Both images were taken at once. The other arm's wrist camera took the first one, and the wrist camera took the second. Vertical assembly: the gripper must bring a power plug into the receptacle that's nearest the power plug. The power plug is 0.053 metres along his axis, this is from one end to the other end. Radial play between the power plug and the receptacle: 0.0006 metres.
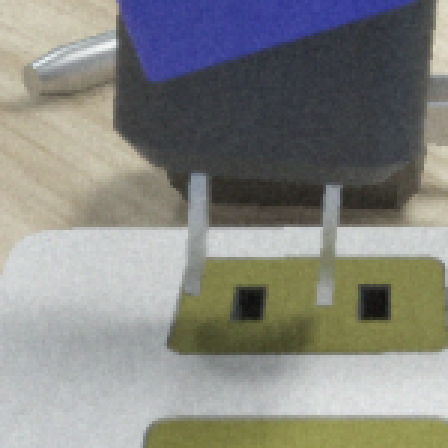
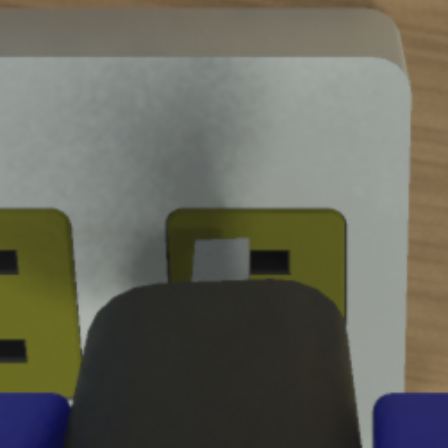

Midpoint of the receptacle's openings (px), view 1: [311, 302]
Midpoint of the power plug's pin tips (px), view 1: [259, 290]
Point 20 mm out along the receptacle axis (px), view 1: [306, 116]
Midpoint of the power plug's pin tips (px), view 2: [224, 287]
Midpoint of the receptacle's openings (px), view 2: [257, 307]
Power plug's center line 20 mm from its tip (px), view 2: [219, 408]
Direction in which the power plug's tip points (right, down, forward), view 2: [-0.07, -0.39, 0.92]
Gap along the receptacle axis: 3.3 mm
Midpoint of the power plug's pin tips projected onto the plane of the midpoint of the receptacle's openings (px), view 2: [227, 272]
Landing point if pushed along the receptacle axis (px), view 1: [260, 319]
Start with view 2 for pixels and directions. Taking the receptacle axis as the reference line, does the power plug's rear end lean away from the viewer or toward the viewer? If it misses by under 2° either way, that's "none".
Away
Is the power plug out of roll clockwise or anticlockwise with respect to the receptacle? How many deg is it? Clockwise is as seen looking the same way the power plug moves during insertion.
0.0°
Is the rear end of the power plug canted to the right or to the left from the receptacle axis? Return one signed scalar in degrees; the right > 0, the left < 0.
4.7
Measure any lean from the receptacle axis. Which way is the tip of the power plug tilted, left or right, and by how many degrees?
Left, 4.7 degrees
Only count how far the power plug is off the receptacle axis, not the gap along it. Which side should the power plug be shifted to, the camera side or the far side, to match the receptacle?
The far side, 4.3 mm.
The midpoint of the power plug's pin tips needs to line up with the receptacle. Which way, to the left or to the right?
Right
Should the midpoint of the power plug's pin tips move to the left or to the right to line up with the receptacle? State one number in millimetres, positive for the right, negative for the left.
4.4
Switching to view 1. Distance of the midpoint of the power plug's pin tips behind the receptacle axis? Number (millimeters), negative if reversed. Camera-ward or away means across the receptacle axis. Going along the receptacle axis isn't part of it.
-3.4
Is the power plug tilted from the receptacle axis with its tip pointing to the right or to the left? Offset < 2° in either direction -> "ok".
Left
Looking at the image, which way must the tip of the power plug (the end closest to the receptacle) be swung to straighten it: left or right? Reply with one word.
right
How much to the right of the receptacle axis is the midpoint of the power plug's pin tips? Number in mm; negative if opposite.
-5.1
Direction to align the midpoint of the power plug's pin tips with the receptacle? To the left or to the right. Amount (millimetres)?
Right, 5.1 mm
